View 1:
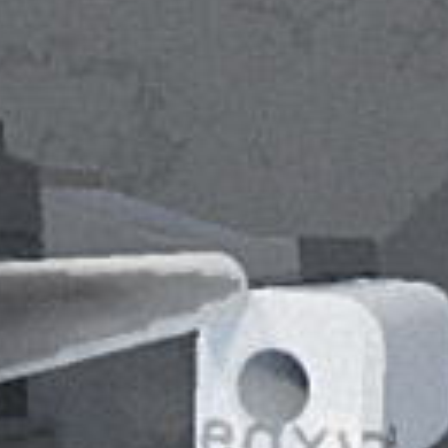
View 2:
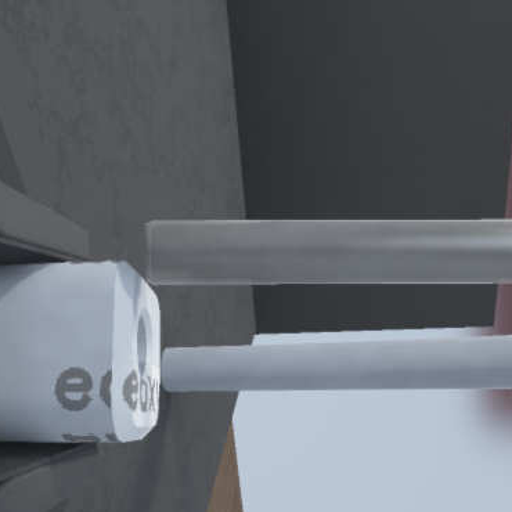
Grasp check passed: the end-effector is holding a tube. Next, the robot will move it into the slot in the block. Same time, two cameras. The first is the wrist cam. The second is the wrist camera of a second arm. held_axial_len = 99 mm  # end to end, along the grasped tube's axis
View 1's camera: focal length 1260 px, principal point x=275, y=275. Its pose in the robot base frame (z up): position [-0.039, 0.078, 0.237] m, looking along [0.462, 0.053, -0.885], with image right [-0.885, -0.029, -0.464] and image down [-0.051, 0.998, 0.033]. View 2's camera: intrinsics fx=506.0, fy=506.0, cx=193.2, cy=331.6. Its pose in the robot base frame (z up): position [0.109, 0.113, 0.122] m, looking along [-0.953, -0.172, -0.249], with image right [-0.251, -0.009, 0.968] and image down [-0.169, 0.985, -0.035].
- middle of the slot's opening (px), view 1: x=270, y=388
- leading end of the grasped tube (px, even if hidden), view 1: x=214, y=287
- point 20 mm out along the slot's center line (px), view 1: x=210, y=408
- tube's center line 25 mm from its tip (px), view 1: x=153, y=297
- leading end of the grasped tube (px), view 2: x=146, y=252
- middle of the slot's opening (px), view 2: x=145, y=346
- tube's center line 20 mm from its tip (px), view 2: x=284, y=252
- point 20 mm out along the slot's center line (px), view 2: x=275, y=344
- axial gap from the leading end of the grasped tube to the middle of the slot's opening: 1.6 mm
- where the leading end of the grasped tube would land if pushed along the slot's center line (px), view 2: x=136, y=253
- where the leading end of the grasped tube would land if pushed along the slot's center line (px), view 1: x=219, y=287
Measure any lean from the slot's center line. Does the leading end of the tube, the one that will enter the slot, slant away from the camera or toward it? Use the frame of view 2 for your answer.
toward
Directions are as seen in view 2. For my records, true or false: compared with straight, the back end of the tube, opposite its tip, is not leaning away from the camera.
False
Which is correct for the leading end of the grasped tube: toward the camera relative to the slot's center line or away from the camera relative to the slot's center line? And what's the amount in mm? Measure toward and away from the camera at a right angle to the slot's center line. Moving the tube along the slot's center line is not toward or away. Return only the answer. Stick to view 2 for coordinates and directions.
toward, 4.3 mm
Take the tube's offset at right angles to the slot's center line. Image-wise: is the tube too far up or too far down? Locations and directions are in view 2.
Too far up
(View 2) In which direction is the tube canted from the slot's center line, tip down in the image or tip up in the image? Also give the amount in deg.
up, 1.4 deg
